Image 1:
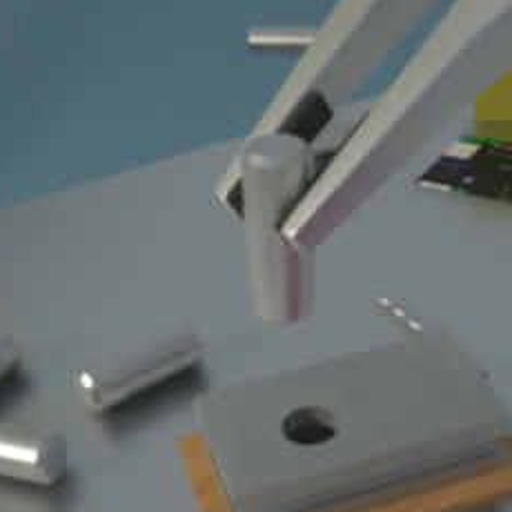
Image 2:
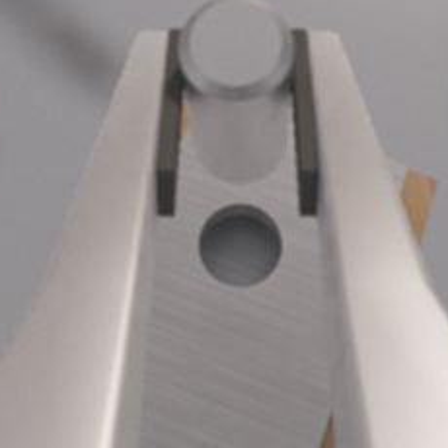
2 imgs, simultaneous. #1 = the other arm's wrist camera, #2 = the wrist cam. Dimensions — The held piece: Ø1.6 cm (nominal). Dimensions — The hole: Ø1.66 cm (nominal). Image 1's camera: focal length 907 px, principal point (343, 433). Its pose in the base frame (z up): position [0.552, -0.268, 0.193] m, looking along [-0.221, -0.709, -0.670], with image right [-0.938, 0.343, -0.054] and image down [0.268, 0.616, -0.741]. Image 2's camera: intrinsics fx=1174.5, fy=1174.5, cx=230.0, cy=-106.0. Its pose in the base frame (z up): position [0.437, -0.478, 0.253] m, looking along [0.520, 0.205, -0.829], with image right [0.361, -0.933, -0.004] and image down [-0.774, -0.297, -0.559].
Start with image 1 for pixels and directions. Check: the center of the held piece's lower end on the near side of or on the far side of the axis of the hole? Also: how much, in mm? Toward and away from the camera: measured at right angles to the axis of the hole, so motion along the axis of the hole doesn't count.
Near side, 2.8 mm

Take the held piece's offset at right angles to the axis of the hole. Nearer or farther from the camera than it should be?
nearer

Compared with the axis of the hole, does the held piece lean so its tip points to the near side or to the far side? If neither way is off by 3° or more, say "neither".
neither

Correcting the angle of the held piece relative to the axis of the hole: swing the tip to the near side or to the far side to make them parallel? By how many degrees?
Far side, 1°

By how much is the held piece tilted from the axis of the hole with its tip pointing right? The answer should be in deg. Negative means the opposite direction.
-4
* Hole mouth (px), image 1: (310, 425)
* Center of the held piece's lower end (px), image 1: (282, 310)
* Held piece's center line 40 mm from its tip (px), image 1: (276, 155)
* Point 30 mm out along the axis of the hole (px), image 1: (301, 339)
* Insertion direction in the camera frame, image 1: [0.05, 0.74, 0.67]
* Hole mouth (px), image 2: (240, 244)
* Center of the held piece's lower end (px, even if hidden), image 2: (240, 139)
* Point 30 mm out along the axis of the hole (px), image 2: (240, 191)
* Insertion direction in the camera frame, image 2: [0.00, 0.56, 0.83]
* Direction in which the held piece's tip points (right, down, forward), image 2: [0.02, 0.50, 0.87]
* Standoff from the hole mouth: 41.4 mm
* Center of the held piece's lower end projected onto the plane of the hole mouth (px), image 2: (239, 220)
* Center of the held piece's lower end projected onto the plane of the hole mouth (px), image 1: (297, 433)
